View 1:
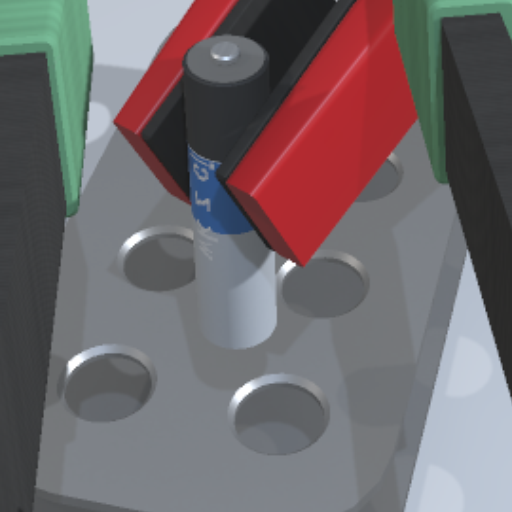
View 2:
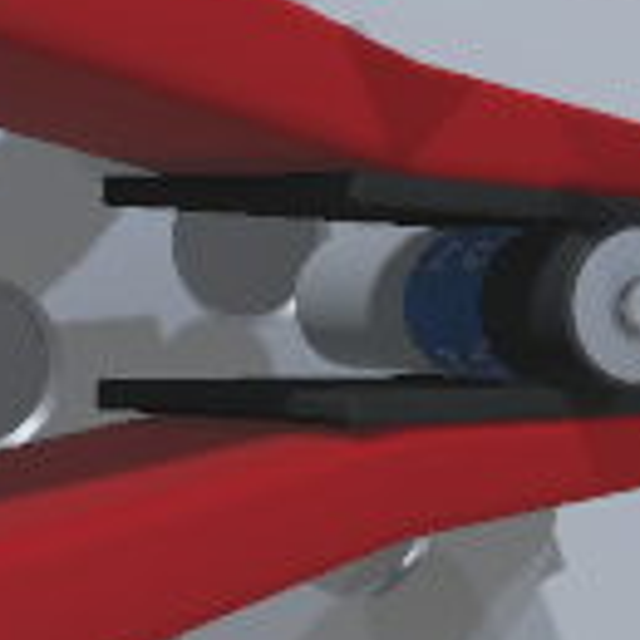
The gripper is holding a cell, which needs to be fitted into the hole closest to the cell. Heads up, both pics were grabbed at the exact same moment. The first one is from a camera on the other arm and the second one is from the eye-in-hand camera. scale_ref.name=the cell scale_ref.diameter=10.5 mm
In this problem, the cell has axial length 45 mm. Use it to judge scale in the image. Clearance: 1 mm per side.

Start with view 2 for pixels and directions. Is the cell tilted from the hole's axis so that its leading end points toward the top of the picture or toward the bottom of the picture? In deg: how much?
0°
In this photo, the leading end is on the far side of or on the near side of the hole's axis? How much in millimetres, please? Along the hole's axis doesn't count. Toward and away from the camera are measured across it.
far side, 1.5 mm
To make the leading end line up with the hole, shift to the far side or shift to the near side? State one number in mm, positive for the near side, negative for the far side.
+1.5
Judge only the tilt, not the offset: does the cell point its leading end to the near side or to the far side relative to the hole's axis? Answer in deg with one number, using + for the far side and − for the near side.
+3
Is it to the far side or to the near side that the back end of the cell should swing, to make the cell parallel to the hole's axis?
far side
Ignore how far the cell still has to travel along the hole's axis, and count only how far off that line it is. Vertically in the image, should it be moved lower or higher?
Higher
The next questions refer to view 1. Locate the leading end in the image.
(237, 322)
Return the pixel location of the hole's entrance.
(278, 413)
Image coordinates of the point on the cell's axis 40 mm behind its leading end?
(226, 84)
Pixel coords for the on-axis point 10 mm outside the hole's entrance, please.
(274, 363)
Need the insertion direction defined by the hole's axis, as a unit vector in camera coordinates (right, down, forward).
[0.06, 0.84, 0.54]
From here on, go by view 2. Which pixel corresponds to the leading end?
(355, 300)
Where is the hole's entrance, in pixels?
(253, 242)
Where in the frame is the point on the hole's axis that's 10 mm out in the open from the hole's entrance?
(303, 240)
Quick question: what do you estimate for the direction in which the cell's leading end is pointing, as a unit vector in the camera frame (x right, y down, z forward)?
[-0.50, 0.00, 0.86]
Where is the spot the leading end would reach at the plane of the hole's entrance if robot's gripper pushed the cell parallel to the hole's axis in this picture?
(269, 298)
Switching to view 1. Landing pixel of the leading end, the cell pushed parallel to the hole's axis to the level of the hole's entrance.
(245, 404)
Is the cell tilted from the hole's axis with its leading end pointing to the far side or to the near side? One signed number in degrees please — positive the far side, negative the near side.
-2
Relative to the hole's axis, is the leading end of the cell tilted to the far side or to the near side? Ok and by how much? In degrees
near side, 2°
